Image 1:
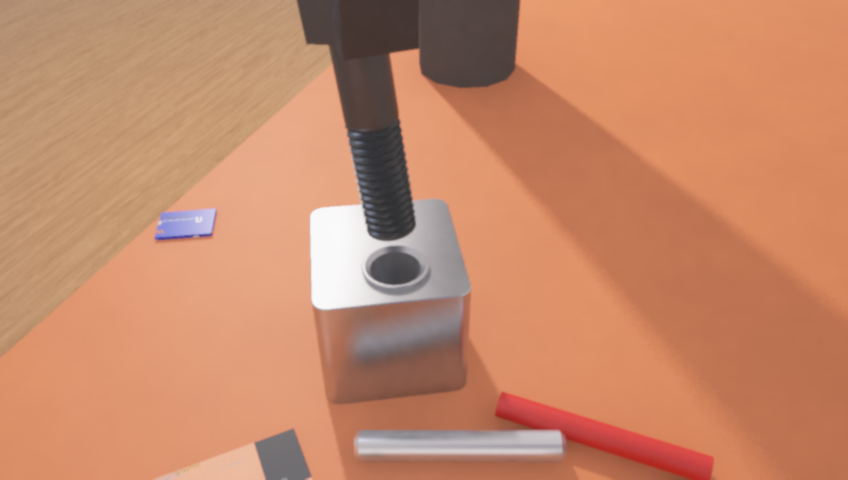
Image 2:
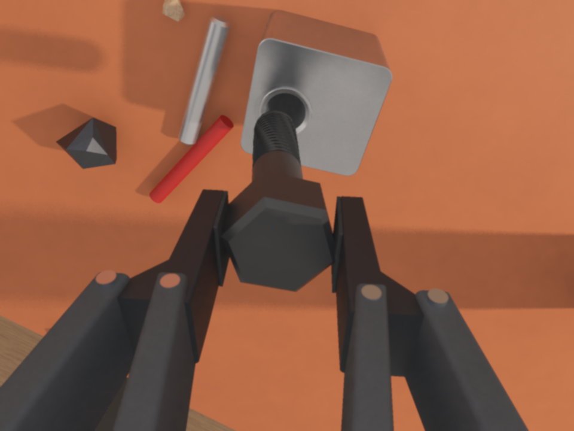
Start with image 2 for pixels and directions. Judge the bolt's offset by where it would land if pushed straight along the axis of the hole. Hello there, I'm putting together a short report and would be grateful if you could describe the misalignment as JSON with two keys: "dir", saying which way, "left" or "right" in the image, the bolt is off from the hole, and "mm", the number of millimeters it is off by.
{"dir": "left", "mm": 4}
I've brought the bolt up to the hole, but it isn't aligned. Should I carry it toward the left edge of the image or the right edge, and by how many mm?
The right edge, 4 mm
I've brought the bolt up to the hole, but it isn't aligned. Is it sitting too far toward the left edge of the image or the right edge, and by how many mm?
The left edge, 4 mm
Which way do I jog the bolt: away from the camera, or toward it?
away
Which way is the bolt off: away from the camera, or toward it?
toward
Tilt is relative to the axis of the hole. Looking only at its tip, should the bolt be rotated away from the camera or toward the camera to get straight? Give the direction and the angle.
Toward the camera, 6°
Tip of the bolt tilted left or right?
Left
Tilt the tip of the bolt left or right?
Right
